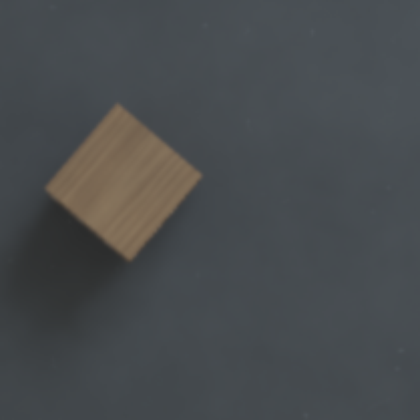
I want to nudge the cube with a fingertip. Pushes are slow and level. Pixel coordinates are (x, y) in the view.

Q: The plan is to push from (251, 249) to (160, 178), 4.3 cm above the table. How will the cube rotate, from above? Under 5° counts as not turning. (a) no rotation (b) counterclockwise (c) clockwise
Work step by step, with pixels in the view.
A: In the view, it goes mostly left.
The center of mass is at (123, 185).
The push's line passes above the center of mass.
Pushing left, above the center of mass, turns it counterclockwise.
Answer: b
